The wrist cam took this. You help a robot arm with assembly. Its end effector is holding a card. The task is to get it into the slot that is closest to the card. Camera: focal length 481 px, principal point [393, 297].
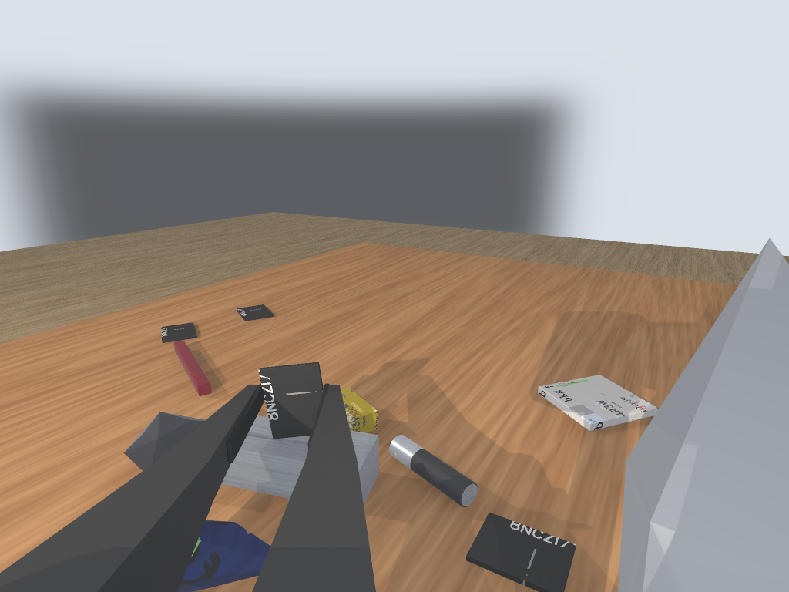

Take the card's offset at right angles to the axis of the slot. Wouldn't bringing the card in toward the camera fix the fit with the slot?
Yes
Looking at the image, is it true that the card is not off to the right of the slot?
Yes
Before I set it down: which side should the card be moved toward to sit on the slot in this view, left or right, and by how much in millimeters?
Right, 7.5 millimeters
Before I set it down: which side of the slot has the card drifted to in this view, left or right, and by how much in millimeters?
Left, 7.5 millimeters
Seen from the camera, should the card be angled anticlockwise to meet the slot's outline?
No
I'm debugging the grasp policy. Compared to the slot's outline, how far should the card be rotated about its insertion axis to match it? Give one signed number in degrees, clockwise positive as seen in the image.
16°
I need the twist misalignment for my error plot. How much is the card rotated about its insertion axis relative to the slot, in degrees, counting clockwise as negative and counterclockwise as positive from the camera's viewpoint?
16°
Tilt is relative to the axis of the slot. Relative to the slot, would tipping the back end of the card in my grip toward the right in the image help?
Yes
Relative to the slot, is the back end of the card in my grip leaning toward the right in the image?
No
